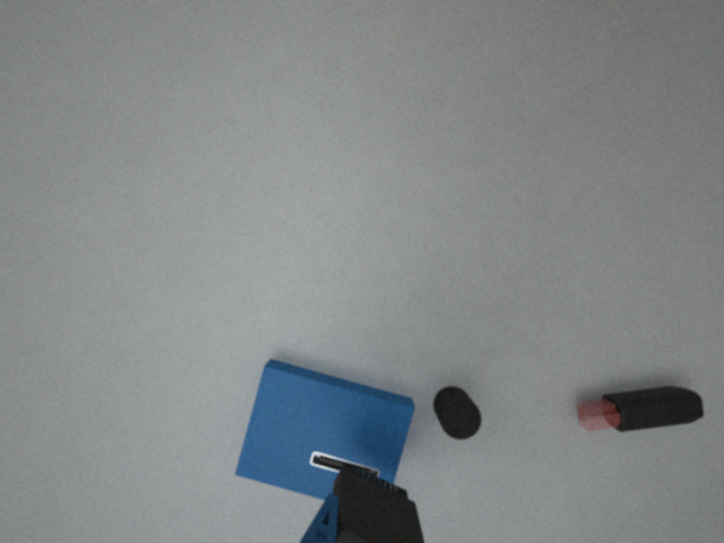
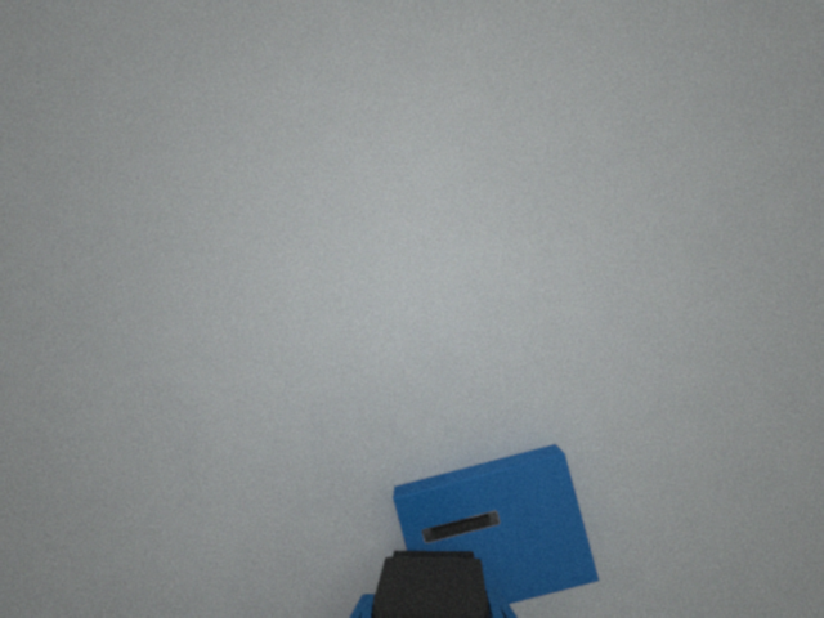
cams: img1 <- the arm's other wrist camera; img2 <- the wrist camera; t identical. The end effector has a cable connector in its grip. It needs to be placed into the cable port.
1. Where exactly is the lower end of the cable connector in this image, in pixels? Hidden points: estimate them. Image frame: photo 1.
[373, 480]
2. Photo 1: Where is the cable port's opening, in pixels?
[344, 467]
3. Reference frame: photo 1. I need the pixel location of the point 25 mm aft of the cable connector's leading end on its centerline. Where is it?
[378, 530]
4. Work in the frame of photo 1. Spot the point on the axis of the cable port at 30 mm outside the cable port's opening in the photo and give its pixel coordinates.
[339, 515]
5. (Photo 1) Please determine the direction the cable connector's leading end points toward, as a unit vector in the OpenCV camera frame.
[-0.03, -0.12, 0.99]
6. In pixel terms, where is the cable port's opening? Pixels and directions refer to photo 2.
[460, 526]
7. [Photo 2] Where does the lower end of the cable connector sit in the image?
[433, 557]
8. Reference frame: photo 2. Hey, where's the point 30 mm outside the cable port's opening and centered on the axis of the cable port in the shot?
[471, 579]
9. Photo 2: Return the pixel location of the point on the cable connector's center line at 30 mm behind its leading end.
[429, 614]
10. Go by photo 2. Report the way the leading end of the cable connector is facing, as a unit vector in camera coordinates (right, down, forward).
[0.10, 0.06, 0.99]
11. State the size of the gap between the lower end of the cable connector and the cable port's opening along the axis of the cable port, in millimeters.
9 mm
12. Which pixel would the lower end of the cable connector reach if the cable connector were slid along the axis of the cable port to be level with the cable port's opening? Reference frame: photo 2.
[432, 542]
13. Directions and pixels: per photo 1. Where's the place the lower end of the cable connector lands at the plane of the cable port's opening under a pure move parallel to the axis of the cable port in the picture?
[373, 467]
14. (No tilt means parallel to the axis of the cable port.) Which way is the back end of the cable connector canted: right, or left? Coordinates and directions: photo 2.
It's canted left.
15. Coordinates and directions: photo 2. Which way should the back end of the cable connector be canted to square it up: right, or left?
It should be canted right.
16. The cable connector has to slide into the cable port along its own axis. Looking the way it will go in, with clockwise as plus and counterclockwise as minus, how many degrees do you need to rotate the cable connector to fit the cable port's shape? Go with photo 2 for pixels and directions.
-12°
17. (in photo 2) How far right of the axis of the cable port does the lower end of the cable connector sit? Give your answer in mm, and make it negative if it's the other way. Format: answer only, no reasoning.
-13
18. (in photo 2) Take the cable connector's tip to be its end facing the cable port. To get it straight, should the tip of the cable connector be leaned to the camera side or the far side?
Lean it 4° to the camera side.
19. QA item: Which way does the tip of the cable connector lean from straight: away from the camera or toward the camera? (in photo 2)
The tip leans 4° away from the camera.
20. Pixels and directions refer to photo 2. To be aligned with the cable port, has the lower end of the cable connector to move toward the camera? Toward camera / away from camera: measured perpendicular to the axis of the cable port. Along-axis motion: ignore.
Yes
